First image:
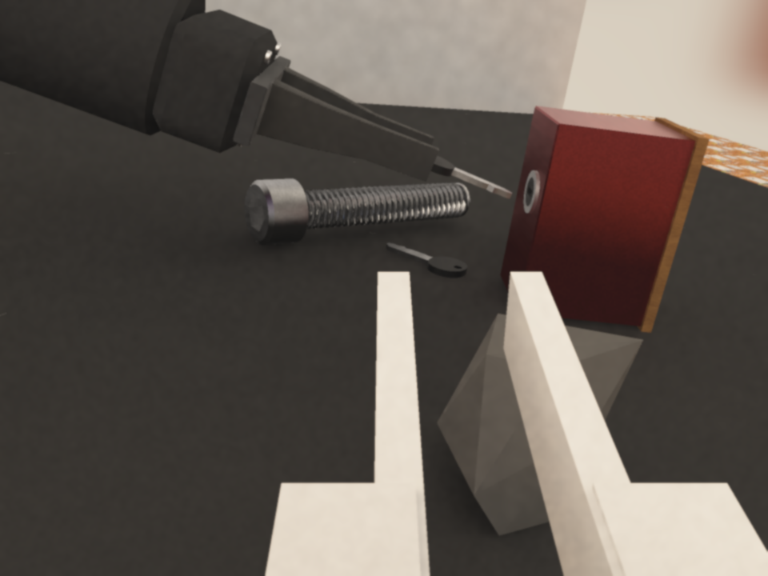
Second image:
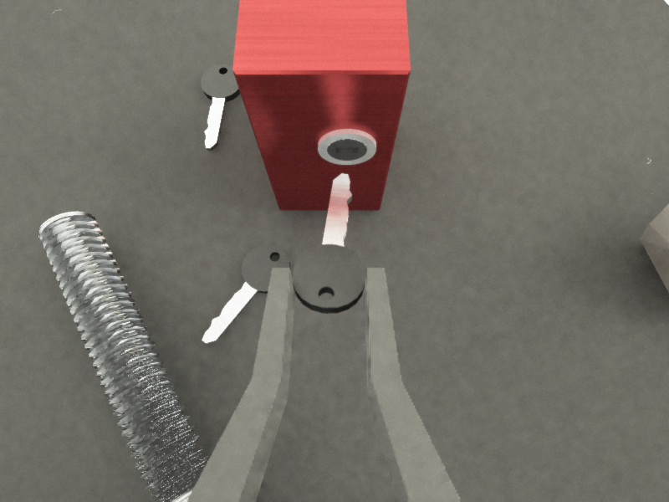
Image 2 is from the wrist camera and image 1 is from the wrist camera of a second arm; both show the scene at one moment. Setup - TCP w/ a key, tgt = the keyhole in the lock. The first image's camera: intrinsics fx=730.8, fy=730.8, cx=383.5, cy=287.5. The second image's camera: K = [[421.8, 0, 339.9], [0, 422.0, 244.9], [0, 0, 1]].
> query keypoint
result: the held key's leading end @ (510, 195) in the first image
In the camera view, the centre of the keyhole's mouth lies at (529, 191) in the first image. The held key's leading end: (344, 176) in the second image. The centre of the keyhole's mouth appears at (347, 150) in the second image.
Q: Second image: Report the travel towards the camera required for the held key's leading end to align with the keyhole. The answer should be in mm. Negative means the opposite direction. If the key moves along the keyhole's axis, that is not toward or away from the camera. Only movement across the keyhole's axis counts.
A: 2.8

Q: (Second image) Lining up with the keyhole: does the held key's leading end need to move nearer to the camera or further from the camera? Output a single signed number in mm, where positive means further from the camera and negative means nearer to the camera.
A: -2.8

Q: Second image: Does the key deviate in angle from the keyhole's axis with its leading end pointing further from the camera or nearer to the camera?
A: further

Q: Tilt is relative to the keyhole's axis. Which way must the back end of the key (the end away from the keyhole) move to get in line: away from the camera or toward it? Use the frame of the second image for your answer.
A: Away from the camera
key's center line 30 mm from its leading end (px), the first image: (445, 167)
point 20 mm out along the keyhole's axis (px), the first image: (483, 186)
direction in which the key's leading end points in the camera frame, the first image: [0.92, 0.38, 0.06]
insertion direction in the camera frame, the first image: [0.99, 0.11, 0.07]
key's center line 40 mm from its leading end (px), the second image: (327, 292)
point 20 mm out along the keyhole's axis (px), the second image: (347, 210)
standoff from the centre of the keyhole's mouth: 7.5 mm
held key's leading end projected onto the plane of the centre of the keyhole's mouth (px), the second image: (344, 155)
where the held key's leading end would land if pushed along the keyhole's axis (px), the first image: (528, 197)

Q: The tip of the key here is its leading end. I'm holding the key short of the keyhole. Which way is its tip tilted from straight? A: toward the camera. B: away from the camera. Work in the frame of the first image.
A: A

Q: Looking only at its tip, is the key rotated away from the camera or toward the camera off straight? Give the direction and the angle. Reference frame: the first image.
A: Toward the camera, 3°
